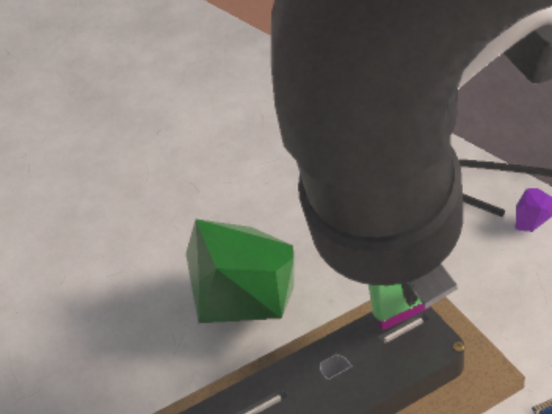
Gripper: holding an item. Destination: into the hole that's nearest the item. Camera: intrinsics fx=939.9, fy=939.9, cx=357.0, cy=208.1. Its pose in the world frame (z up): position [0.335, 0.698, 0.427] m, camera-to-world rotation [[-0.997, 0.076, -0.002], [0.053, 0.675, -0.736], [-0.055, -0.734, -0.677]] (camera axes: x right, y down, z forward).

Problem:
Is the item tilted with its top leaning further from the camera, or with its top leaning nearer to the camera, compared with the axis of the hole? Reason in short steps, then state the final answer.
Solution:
Bottom at (403, 316)
20 mm back along its center line: (400, 289)
If it were straight, that would be at (402, 292)
The difference has a component of 2.7 px further from the camera
At about 1.37 px/mm, that's 2.7 / 1.37 = 2.0 mm
Its top leans asin(2.0 / 20) = 6° that way, so its bottom points nearer to the camera
=> further
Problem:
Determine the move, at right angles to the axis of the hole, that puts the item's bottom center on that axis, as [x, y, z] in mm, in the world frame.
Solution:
[0.0, 0.0, 0.0]
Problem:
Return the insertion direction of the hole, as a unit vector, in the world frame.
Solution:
[0.00, 0.00, -1.00]
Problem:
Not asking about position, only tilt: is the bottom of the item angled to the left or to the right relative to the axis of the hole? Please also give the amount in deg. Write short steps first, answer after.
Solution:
Bottom at (403, 316)
20 mm back along its center line: (400, 289)
If it were straight, that would be at (402, 292)
The difference has a component of 2.6 px to the left
At about 1.84 px/mm, that's 2.6 / 1.84 = 1.4 mm
Its top leans asin(1.4 / 20) = 4° that way, so its bottom points to the right
=> right, 4°
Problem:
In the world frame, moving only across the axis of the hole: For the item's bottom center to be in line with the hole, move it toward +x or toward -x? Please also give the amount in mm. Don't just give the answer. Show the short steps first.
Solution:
Move to the right ≈ 0.0 mm, along [-1.00, 0.06, 0.00]
Move further from the camera ≈ 0.0 mm, along [-0.06, -1.00, 0.00]
x: 0.0 × -1.0 + 0.0 × -0.06 = 0.0 mm
=> 0.0 mm
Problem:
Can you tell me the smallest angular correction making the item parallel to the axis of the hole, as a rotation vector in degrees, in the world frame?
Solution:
[-6, -4, 0]
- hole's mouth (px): (403, 327)
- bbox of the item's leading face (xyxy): [377, 302, 429, 331]
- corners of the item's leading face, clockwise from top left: (377, 324), (424, 302), (429, 308), (382, 331)
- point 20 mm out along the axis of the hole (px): (403, 304)
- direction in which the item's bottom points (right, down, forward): [0.12, 0.79, 0.60]
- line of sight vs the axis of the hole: 40°
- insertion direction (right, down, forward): [0.05, 0.73, 0.68]
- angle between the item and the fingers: 22°
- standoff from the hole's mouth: 9.8 mm
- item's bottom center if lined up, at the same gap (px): (403, 316)
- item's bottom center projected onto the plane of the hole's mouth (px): (403, 327)
